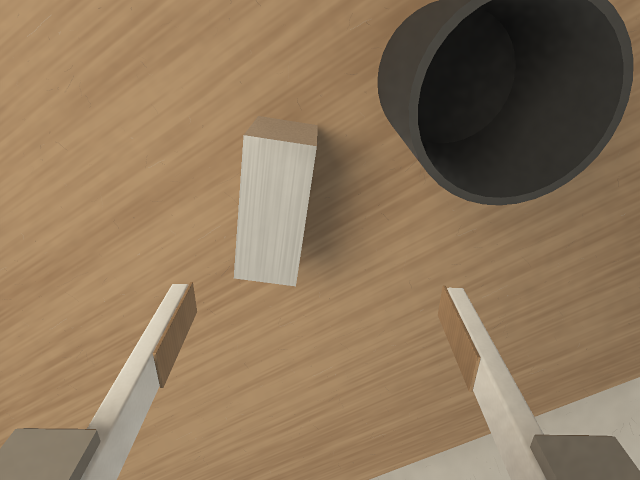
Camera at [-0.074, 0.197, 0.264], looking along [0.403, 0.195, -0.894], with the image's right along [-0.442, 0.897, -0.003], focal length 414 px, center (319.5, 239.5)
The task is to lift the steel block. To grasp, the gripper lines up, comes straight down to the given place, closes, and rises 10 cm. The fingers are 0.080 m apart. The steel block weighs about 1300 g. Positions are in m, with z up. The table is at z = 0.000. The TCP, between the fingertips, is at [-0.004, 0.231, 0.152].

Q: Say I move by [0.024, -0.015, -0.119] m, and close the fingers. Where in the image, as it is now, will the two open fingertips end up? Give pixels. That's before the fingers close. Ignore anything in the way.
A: [211, 205] and [345, 207]

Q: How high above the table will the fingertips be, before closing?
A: 0.033 m

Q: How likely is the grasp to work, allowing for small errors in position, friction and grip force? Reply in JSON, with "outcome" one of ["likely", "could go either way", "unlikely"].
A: {"outcome": "likely"}
